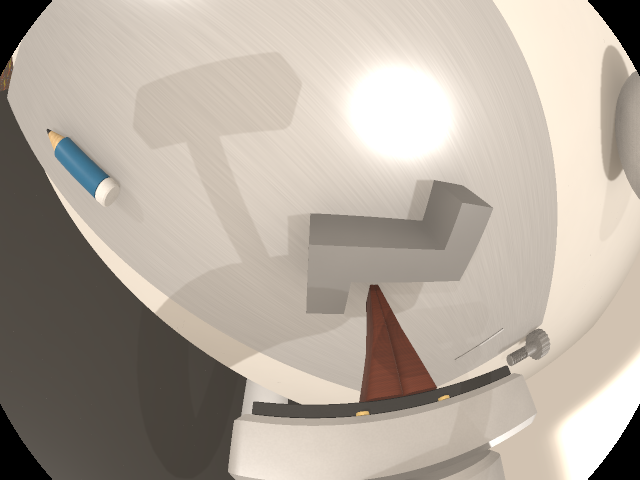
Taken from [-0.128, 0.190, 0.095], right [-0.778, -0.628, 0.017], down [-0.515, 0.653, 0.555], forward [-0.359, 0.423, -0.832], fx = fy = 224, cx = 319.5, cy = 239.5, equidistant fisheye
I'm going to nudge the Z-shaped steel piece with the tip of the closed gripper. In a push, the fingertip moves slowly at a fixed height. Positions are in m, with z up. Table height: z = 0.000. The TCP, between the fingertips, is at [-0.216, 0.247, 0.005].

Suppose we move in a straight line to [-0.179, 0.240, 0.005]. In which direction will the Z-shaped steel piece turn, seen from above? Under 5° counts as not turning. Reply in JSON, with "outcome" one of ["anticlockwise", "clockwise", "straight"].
{"outcome": "clockwise"}
